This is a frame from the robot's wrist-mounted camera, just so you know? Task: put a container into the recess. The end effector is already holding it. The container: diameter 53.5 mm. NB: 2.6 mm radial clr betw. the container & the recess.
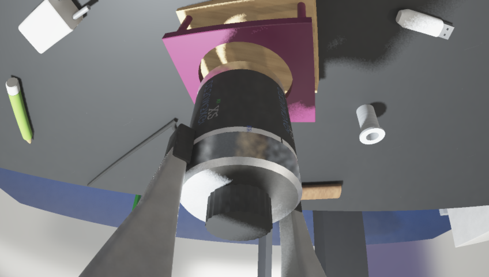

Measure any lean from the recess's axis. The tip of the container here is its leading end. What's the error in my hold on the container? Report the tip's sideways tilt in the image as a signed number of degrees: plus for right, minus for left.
-7°
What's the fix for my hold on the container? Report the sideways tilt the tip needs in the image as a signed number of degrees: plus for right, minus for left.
7°
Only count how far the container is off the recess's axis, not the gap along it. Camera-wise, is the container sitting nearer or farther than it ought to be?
farther
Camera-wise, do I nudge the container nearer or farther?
nearer
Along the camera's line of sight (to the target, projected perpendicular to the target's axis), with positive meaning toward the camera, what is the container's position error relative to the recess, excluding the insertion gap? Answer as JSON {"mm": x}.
{"mm": -7.5}
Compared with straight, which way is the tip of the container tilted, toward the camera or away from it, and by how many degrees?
Away from the camera, 13°
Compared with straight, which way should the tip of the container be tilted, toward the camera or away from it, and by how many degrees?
Toward the camera, 13°
